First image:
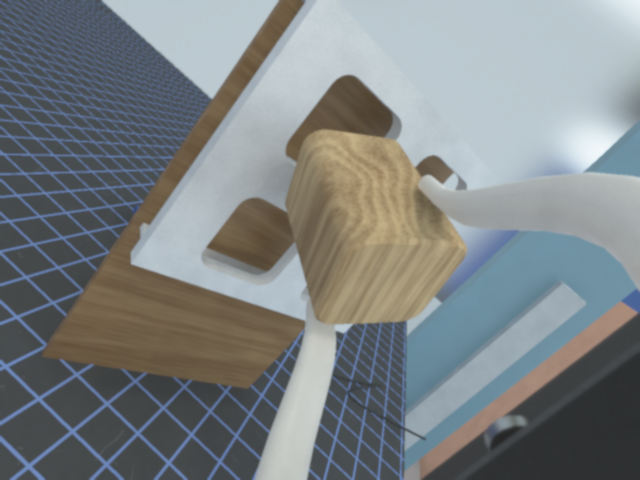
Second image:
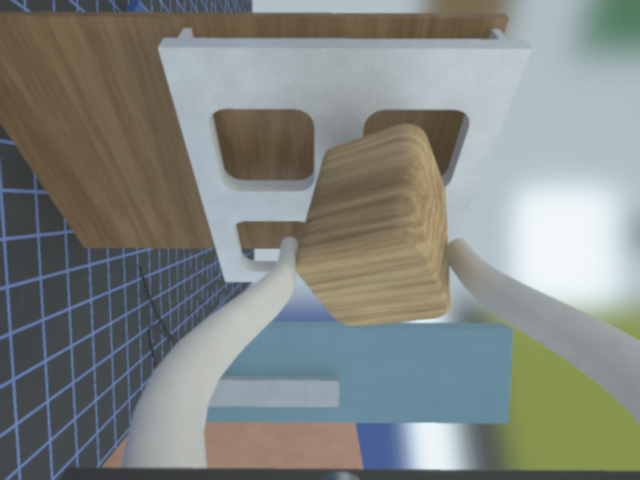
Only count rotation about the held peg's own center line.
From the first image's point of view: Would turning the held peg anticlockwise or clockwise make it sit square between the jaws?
clockwise
